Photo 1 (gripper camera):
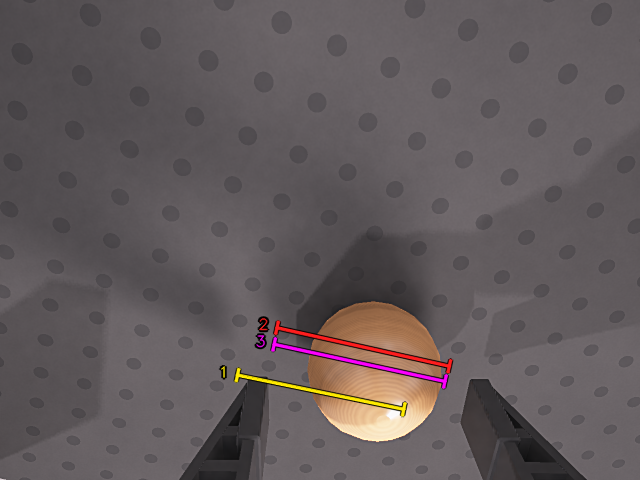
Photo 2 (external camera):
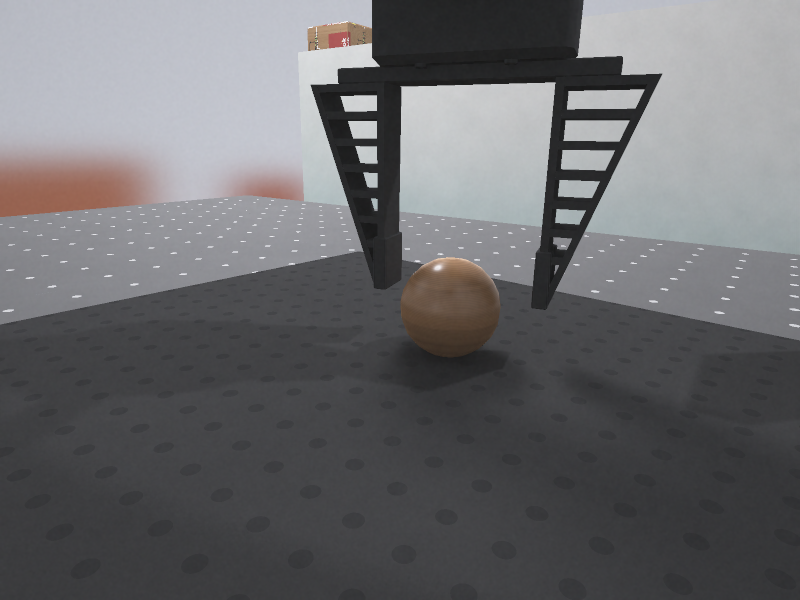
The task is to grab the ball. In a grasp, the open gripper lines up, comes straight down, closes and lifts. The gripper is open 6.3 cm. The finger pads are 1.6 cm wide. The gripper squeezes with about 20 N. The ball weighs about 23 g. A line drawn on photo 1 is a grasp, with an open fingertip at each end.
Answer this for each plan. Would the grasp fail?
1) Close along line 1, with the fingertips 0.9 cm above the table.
Yes.
